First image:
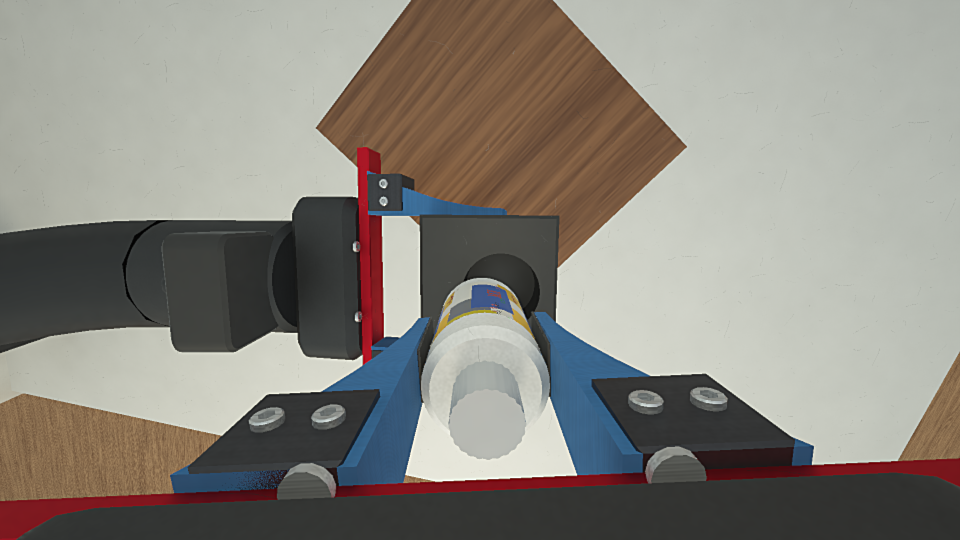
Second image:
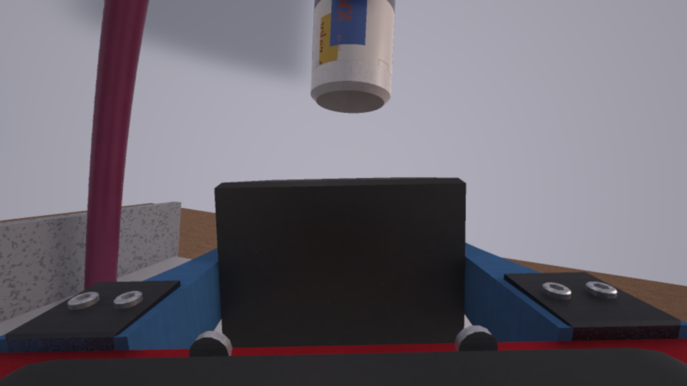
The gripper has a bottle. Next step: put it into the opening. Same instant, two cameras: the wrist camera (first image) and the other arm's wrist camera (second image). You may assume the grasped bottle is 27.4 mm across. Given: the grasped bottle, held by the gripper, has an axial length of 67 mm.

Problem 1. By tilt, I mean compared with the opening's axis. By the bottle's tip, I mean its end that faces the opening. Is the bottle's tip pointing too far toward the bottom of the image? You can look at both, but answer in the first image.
No
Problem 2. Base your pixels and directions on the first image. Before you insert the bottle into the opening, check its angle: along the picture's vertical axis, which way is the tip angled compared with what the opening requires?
Up
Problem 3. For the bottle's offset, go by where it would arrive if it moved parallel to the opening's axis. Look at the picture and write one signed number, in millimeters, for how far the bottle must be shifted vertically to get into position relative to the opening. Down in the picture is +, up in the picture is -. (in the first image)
-3.8 mm
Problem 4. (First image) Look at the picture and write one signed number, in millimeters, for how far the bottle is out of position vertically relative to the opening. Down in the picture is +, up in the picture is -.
+3.8 mm
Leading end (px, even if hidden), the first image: [481, 315]
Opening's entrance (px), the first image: [500, 292]
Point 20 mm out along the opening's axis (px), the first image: [501, 301]
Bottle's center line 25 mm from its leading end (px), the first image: [483, 340]
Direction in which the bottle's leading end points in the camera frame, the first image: [0.00, -0.18, 0.98]
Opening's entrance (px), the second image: [340, 178]
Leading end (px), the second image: [350, 103]
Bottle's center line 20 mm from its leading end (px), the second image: [352, 44]
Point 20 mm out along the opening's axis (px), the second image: [339, 125]
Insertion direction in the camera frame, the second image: [0.02, 1.00, 0.07]
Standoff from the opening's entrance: 26.1 mm
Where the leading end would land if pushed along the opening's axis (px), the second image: [351, 178]
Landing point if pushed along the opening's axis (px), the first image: [484, 301]
